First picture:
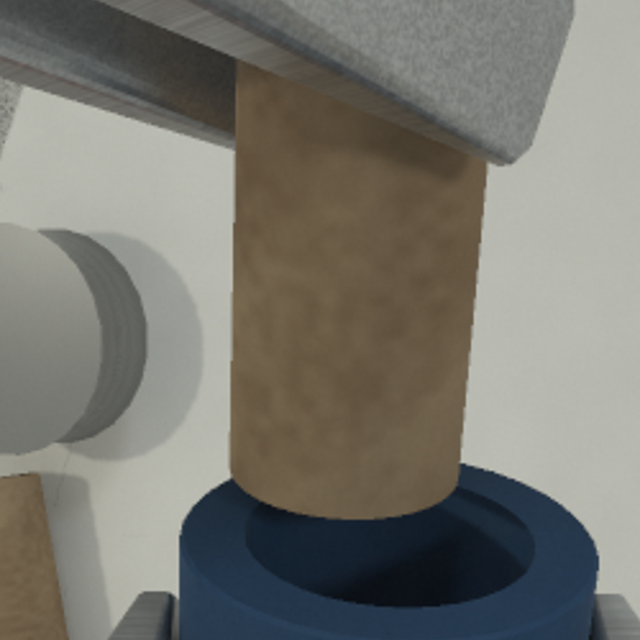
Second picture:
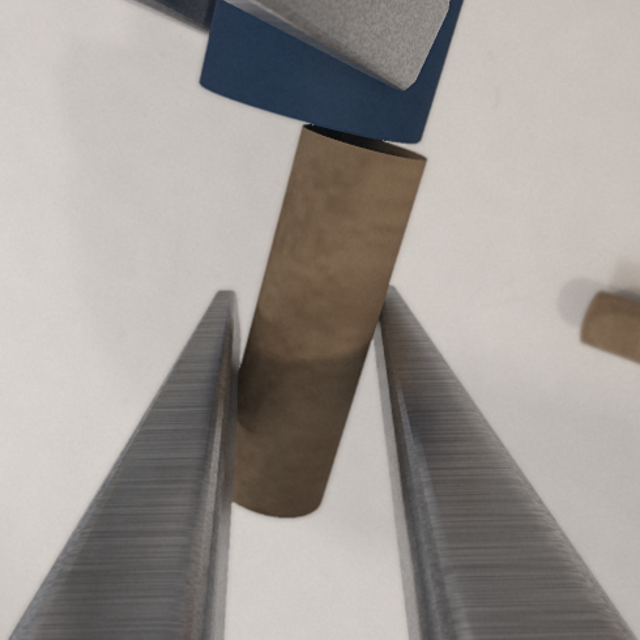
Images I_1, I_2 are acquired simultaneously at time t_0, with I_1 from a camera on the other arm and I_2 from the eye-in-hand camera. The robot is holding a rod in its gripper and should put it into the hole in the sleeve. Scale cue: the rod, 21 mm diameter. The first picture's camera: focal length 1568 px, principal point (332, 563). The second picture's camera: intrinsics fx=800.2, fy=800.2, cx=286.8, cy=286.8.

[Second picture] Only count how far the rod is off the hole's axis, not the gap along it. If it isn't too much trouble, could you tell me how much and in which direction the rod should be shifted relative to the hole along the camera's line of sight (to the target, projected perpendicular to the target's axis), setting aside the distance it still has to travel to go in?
1.0 mm toward the camera

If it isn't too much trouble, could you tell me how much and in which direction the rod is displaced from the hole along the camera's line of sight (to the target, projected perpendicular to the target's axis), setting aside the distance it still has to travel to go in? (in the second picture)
1.0 mm away from the camera
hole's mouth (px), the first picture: (389, 535)
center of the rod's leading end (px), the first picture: (343, 468)
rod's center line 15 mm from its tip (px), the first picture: (352, 311)
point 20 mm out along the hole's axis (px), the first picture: (405, 316)
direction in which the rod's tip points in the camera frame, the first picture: [-0.05, 0.88, 0.47]
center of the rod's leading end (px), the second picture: (364, 141)
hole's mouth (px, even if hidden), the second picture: (309, 113)
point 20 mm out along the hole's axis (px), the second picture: (279, 231)
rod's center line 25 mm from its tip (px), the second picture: (324, 284)
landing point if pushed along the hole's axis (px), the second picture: (368, 128)
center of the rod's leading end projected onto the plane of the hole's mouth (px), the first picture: (342, 490)

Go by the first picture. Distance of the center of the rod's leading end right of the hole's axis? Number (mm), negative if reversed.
-4.4

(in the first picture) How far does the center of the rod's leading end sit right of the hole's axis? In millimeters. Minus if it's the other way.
-4.4
